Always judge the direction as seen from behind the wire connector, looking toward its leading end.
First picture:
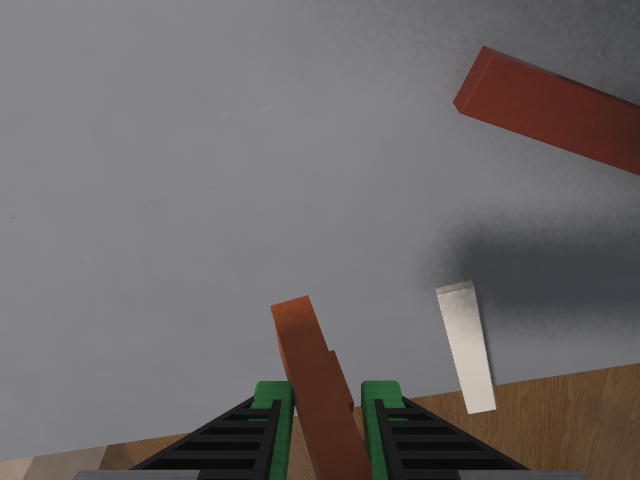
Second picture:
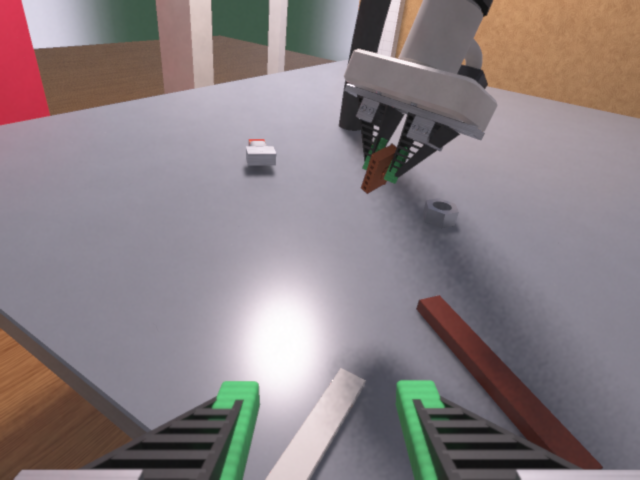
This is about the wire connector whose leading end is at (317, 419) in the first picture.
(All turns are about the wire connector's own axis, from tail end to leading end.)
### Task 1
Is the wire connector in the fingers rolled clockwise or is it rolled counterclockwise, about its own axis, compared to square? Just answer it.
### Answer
counterclockwise

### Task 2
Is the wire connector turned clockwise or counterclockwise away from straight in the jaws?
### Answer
counterclockwise
